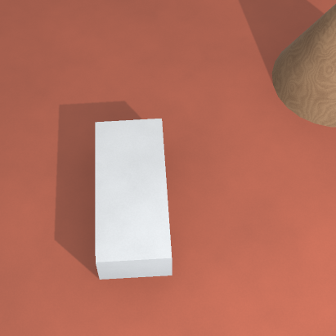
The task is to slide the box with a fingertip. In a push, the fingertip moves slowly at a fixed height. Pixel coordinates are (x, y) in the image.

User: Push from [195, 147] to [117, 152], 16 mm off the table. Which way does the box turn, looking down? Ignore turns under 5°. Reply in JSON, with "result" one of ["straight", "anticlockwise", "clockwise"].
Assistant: {"result": "anticlockwise"}
